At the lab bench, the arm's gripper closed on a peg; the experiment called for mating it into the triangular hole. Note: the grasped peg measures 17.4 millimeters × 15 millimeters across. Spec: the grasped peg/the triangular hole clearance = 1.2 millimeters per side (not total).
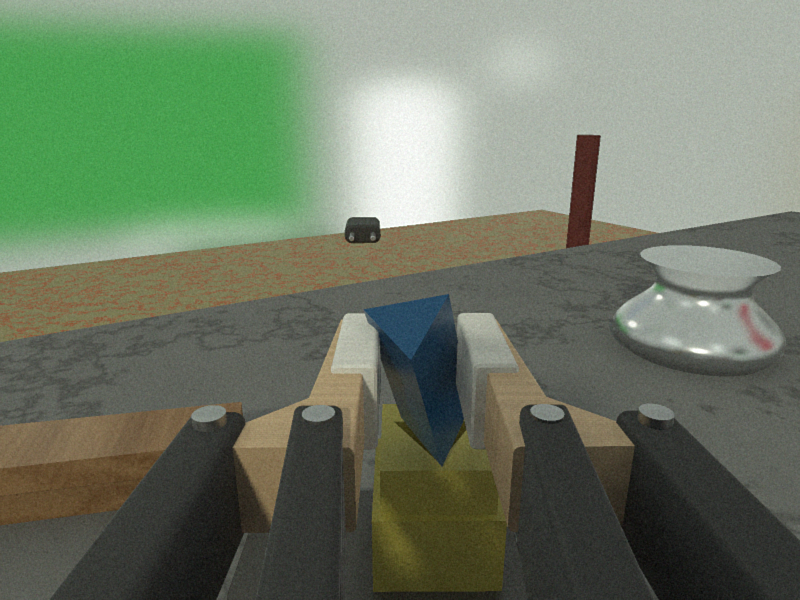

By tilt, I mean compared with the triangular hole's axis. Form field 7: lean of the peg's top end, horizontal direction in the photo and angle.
Left, 9°

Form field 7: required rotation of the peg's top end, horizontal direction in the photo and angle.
Right, 9°

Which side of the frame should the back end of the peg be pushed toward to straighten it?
Right

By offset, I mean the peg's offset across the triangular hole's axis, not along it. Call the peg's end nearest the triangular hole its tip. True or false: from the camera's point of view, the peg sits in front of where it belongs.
True

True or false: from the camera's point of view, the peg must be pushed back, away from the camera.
True

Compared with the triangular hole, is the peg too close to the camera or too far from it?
Too close

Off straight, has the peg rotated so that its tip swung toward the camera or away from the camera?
Away from the camera

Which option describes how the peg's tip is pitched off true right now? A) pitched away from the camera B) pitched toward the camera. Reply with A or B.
A
